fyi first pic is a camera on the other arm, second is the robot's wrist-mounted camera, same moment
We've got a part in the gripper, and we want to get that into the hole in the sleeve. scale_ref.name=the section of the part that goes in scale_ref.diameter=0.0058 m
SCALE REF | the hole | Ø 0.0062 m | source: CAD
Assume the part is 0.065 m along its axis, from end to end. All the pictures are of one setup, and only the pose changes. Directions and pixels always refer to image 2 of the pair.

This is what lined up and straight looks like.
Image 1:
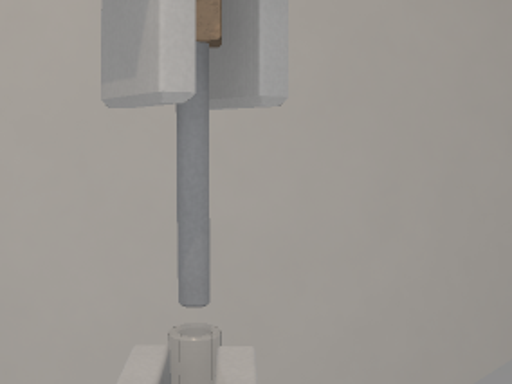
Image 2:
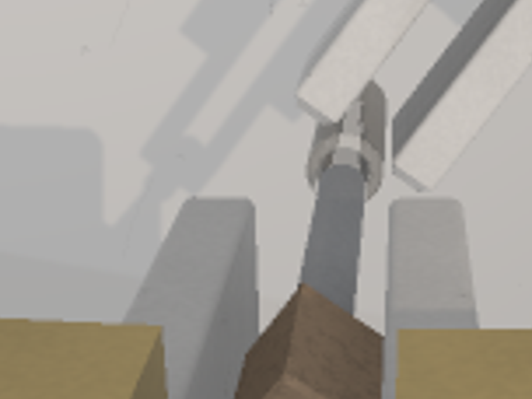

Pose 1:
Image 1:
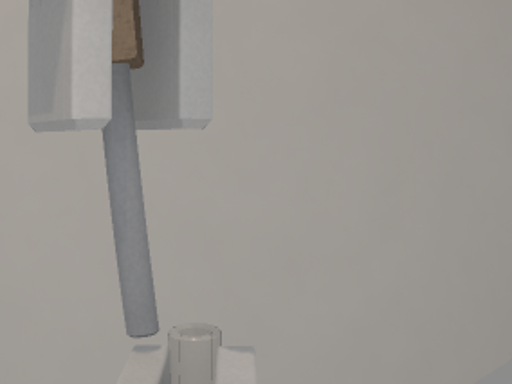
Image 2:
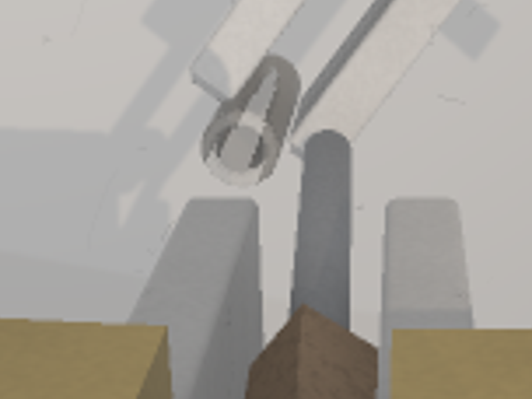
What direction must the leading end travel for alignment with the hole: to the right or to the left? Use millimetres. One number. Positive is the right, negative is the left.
-10
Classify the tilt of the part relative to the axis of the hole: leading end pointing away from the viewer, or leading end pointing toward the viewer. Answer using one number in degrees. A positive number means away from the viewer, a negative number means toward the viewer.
-6
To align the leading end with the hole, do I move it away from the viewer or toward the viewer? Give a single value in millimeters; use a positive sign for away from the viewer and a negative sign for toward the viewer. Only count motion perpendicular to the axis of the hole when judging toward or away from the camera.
4
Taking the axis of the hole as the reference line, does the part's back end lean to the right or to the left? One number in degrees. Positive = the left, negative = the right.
-4
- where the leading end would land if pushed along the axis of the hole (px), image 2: (328, 146)
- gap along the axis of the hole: 1 mm

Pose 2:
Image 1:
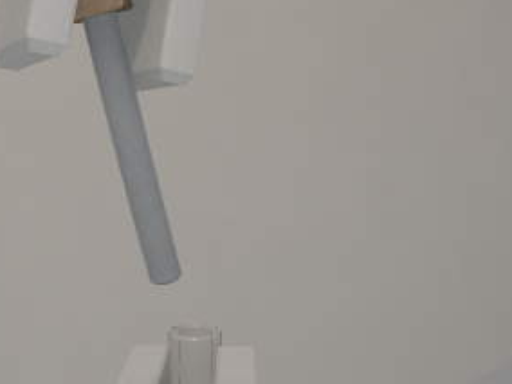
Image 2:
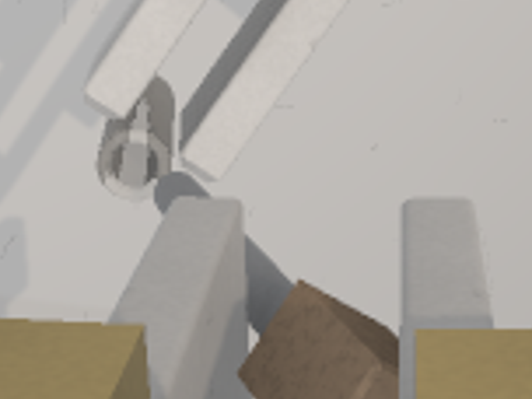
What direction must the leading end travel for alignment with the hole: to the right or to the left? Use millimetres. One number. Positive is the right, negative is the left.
-6
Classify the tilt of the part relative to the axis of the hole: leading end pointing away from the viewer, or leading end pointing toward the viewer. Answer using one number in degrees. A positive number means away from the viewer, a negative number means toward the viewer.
2
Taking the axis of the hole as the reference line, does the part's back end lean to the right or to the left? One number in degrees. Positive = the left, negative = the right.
-15
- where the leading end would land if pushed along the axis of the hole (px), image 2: (176, 167)
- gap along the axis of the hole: 10 mm
